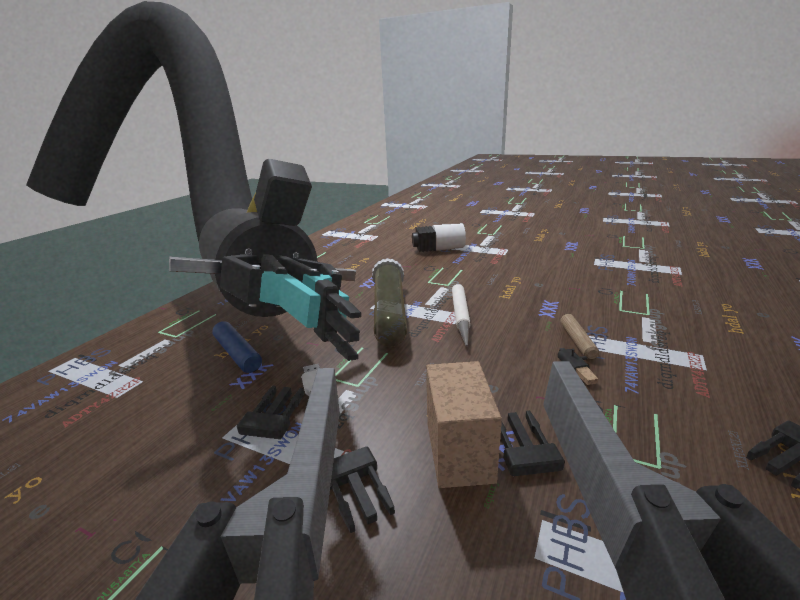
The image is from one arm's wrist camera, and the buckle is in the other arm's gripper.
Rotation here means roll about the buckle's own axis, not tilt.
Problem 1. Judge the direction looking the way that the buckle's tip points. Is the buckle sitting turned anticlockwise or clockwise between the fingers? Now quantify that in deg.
6 degrees clockwise
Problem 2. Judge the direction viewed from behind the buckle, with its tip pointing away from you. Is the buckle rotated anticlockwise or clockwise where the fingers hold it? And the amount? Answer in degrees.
6 degrees clockwise
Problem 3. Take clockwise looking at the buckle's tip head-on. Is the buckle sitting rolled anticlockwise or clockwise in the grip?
Anticlockwise
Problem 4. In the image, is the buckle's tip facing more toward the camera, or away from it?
Toward
